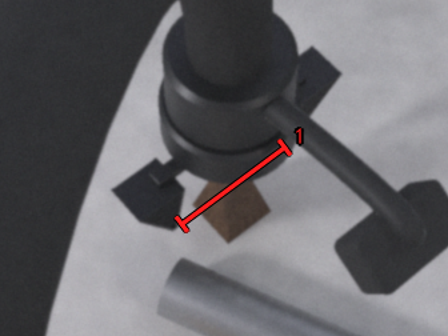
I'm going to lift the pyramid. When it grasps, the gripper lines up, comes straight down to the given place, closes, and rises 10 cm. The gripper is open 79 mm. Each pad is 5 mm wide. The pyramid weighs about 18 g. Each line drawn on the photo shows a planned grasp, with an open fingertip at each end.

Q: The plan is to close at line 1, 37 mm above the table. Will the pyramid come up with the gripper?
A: Yes.
